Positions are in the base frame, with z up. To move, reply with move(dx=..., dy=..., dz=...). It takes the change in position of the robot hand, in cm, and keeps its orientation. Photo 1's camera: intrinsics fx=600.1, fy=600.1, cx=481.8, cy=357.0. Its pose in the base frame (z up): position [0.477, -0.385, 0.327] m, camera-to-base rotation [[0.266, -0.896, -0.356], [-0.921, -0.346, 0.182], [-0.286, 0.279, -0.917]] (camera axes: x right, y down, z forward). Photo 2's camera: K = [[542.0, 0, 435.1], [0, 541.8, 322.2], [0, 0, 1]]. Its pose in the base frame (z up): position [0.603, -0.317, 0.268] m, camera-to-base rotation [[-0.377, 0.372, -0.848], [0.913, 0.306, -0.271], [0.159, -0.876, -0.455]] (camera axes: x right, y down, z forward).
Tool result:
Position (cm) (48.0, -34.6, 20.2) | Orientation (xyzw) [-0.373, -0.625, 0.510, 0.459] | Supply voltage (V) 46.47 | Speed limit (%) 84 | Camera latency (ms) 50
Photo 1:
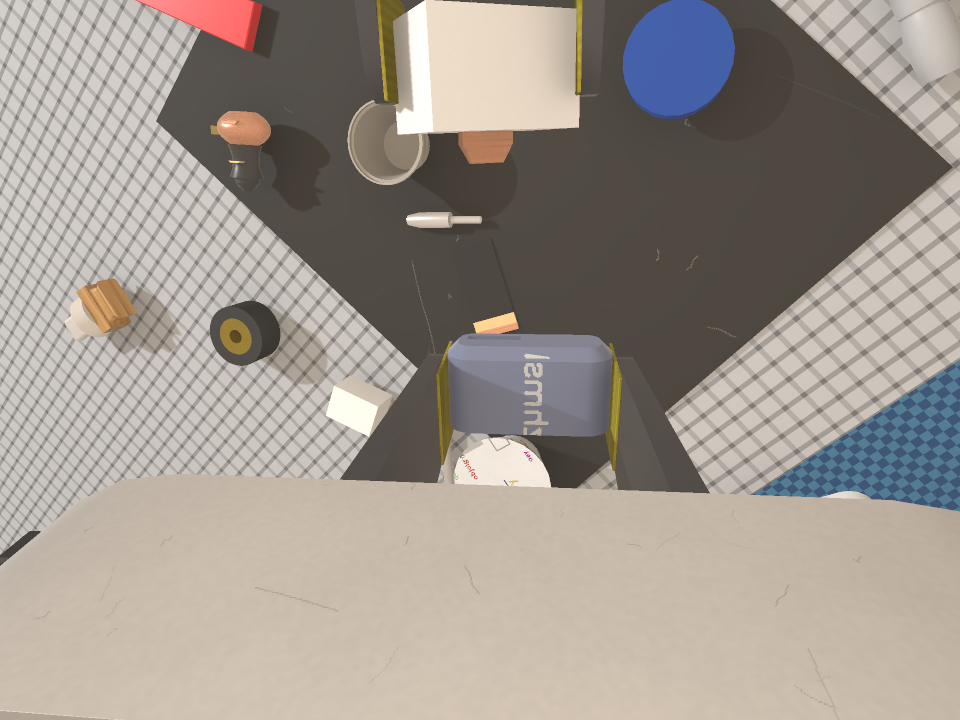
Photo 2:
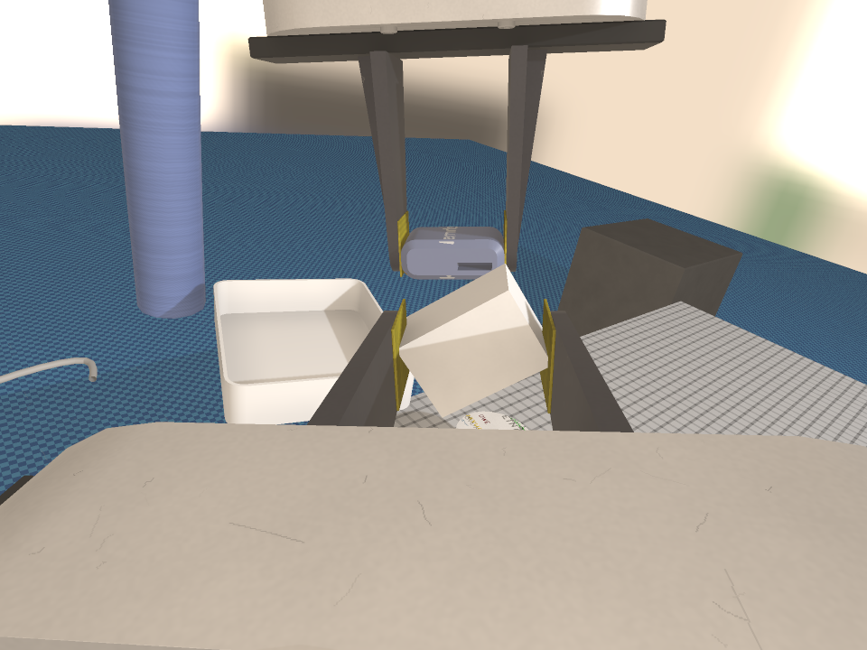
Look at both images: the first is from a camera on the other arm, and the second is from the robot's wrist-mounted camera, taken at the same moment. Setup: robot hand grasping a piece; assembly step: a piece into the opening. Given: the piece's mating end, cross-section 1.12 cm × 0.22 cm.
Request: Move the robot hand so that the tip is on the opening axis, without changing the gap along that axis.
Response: move(dx=0.0, dy=-0.2, dz=0.1)
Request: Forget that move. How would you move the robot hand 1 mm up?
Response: move(dx=0.0, dy=0.0, dz=0.1)
